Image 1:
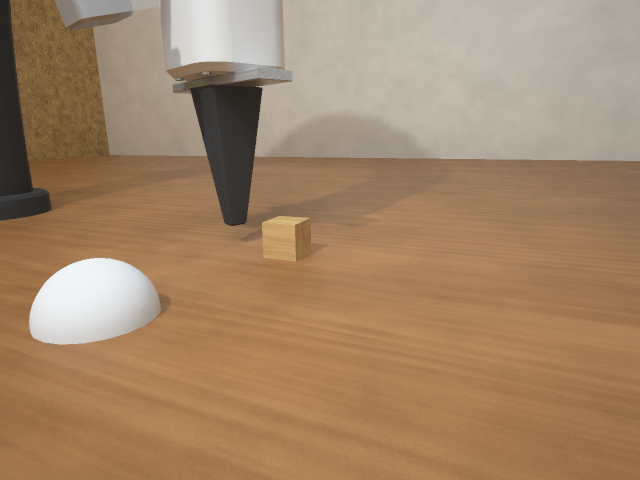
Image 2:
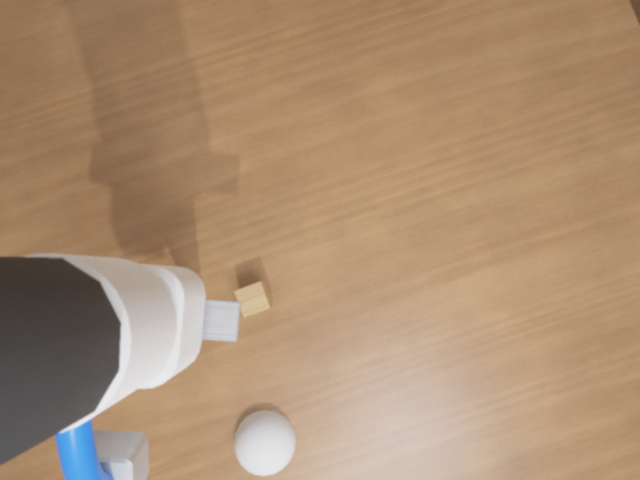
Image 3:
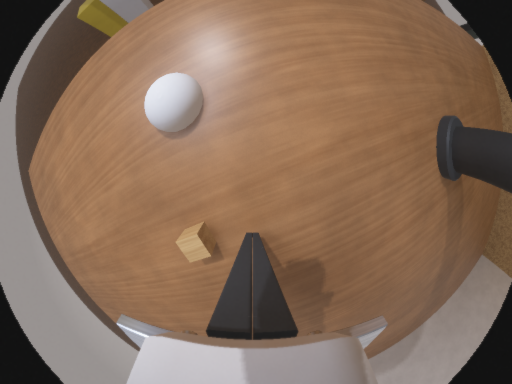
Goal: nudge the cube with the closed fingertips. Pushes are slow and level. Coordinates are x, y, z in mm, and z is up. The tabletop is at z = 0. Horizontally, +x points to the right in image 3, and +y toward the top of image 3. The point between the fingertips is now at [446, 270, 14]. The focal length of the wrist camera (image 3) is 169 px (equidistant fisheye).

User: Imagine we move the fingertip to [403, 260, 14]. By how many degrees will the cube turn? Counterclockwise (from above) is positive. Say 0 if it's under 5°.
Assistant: -29

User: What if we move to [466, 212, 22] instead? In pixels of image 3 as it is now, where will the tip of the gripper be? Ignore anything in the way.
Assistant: [274, 294]

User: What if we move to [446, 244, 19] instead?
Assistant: [252, 267]

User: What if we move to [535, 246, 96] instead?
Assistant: [396, 322]

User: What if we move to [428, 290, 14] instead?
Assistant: [227, 215]
